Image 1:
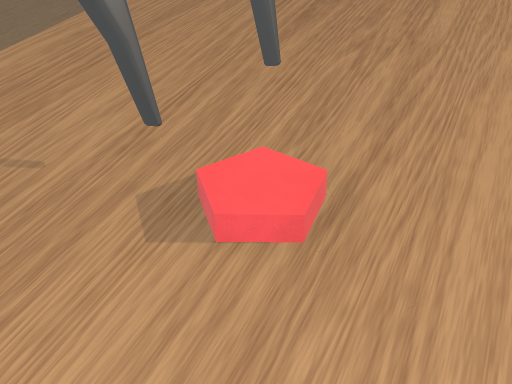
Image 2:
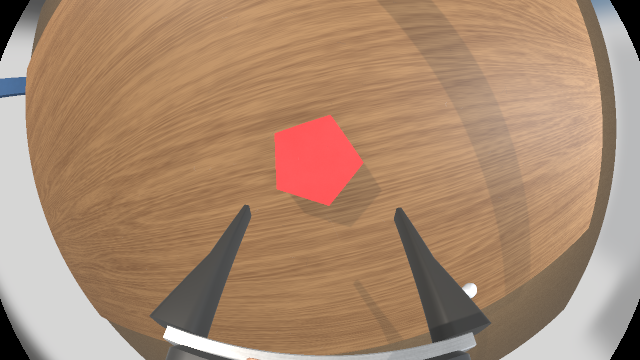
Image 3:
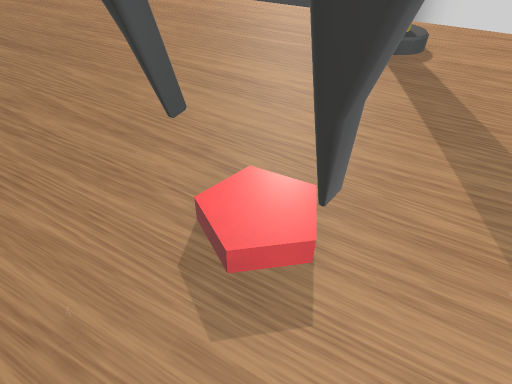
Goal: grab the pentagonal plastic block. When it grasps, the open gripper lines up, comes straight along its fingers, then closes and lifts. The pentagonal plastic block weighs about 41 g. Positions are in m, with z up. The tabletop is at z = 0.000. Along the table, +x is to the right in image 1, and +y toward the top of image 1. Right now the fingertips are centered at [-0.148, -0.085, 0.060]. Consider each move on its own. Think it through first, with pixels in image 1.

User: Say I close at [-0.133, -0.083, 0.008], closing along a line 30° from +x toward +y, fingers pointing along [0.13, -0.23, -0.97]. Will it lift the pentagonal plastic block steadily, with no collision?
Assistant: Open fingertips: [181, 206] and [318, 163]
Their height above the table: 0.008 m
Way in: clear.
The fingers overlap it by 0.009 m from their tips.
Width at the pads: 0.054 m
Once gripped, the pads press on it about 20° from head-on.
Weight: about 41 g
Center of mass: [261, 194]
The pads can hold that.
Answer: Yes.

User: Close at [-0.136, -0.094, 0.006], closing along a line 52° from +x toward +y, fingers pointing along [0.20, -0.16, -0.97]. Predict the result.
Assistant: Open fingertips: [190, 239] and [292, 167]
Their height above the table: 0.006 m
Way in: clear.
The fingers overlap it by 0.011 m from their tips.
Width at the pads: 0.062 m
Once gripped, the pads press on it about 20° from head-on.
Weight: about 41 g
Center of mass: [261, 194]
The pads can hold that.
Answer: It's held firmly, and lifts cleanly.

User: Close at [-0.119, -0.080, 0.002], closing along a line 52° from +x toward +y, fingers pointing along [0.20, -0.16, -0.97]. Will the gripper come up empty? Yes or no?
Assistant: Open fingertips: [229, 228] and [321, 160]
Their height above the table: 0.002 m
Way in: a finger hits the pentagonal plastic block at [215, 199].
Answer: Yes

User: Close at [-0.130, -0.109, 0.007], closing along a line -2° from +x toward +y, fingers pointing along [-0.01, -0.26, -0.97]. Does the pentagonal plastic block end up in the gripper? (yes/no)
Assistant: Open fingertips: [175, 215] and [343, 217]
Their height above the table: 0.007 m
Way in: clear.
The fingers overlap it by 0.011 m from their tips.
Width at the pads: 0.052 m
Once gripped, the pads press on it about 20° from head-on.
Weight: about 41 g
Center of mass: [261, 194]
The pads can hold that.
Answer: yes

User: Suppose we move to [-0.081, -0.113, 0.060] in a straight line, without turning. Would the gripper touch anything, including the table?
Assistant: Path of the gripper's tip: [219, 92] to [372, 118]
Height above the table: 0.060 m to 0.060 m
Nothing is in the way.
Answer: No

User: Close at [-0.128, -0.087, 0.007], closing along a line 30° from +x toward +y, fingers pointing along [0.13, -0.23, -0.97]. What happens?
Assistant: Open fingertips: [189, 214] and [327, 169]
Their height above the table: 0.007 m
Way in: clear.
The fingers overlap it by 0.010 m from their tips.
Width at the pads: 0.058 m
Once gripped, the pads press on it about 20° from head-on.
Weight: about 41 g
Center of mass: [261, 194]
The pads can hold that.
Answer: It's held firmly, and lifts cleanly.

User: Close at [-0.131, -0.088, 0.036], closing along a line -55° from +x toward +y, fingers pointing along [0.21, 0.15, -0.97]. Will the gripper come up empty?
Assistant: Open fingertips: [211, 111] and [309, 176]
Their height above the table: 0.036 m
Way in: clear.
Between the pads: nothing. They close 0.020 m short of it.
Answer: Yes

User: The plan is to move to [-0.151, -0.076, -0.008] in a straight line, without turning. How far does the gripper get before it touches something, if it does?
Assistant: Path of the gripper's tip: [219, 92] to [218, 203]
Height above the table: 0.060 m to -0.008 m
After 0.061 m, a finger hits the table at [261, 159].
Answer: About 0.061 m
